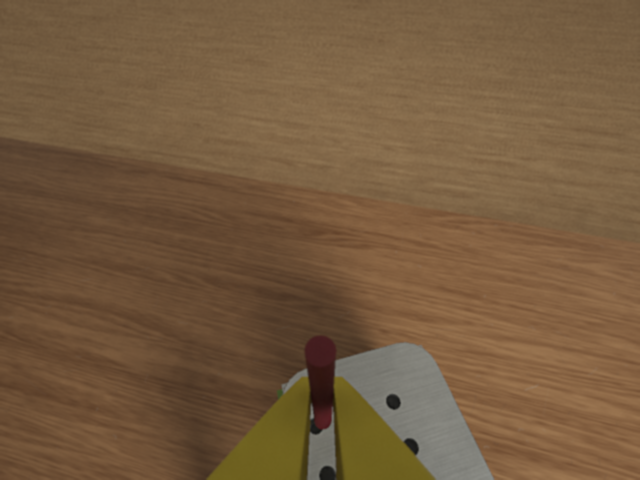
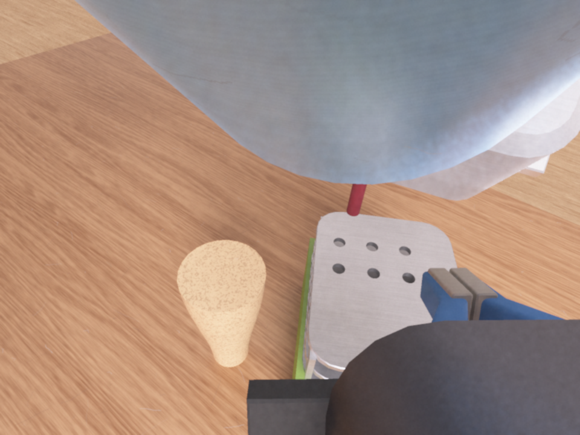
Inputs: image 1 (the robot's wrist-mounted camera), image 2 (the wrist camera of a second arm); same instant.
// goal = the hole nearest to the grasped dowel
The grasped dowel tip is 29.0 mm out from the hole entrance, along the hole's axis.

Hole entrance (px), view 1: (315,425)
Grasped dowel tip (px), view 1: (323,419)
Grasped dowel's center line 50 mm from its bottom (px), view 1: (321,380)
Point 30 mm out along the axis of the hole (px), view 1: (314,410)
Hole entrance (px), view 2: (339,242)
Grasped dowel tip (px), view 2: (352,211)
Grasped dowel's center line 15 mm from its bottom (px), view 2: (358,190)
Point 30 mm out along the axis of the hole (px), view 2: (348,205)
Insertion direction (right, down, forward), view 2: [-0.07, 0.70, 0.71]
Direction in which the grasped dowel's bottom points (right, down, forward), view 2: [-0.05, 0.70, 0.71]
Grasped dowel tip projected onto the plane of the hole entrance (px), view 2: (343,247)
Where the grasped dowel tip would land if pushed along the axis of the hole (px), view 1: (322,432)
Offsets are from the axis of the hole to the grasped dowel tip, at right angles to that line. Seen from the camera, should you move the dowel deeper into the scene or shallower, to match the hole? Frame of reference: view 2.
Deeper
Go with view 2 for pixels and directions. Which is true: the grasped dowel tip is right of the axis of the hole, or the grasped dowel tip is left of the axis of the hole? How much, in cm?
Right, 0.3 cm
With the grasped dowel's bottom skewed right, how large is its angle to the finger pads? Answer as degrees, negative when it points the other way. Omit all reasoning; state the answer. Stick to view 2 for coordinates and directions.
+1
